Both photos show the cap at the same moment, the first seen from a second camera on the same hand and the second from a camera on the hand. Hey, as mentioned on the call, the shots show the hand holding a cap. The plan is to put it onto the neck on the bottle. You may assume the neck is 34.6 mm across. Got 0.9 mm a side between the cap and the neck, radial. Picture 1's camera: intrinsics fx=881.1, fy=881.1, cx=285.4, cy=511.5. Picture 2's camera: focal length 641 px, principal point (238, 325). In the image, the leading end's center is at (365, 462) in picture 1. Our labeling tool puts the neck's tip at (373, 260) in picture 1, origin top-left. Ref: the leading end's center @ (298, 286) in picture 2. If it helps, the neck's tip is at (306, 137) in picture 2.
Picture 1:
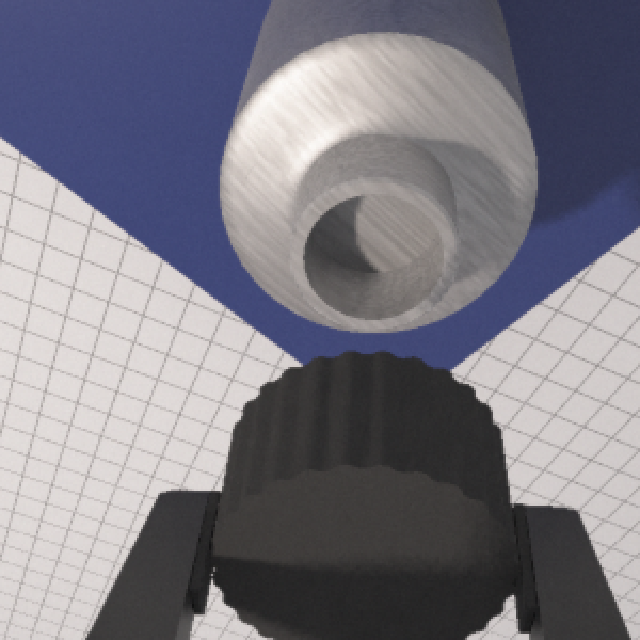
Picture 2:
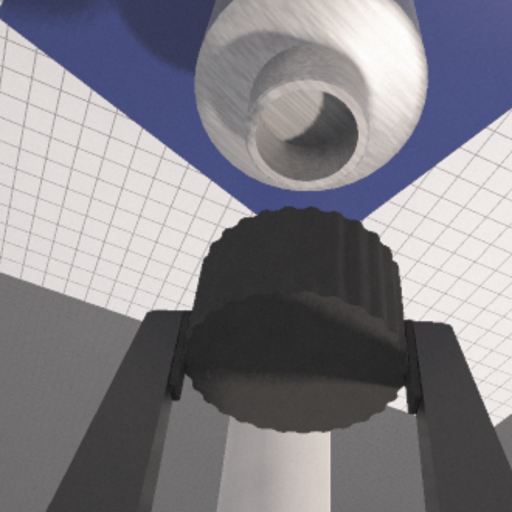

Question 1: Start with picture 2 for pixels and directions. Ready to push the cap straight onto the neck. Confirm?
Yes. It's lined up and straight, so guide it straight on.
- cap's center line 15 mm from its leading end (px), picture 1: (363, 533)
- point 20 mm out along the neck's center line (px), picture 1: (371, 317)
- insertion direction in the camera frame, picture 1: [0.09, -0.73, 0.68]
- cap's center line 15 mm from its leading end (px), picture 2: (295, 339)
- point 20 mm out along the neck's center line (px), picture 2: (304, 179)
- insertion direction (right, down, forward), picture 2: [0.10, -0.73, 0.68]
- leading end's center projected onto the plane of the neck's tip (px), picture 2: (306, 138)
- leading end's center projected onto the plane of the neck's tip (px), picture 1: (372, 259)
